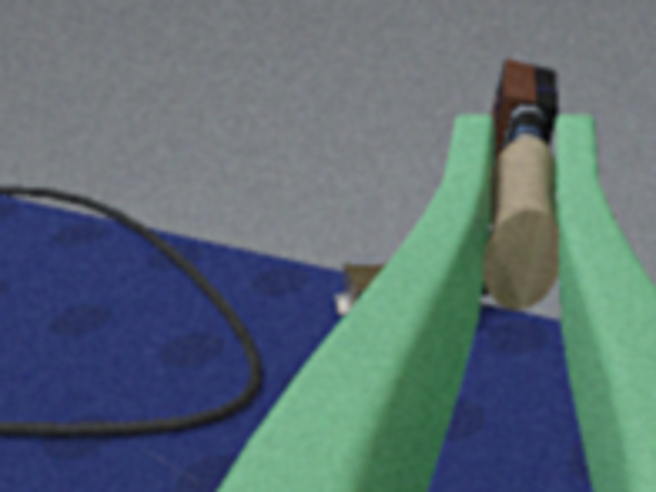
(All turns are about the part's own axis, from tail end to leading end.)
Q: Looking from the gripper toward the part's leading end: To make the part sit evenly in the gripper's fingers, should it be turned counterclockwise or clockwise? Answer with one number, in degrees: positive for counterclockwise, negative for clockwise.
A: +14
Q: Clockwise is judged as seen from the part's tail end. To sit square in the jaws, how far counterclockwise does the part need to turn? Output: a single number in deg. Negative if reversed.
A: +14
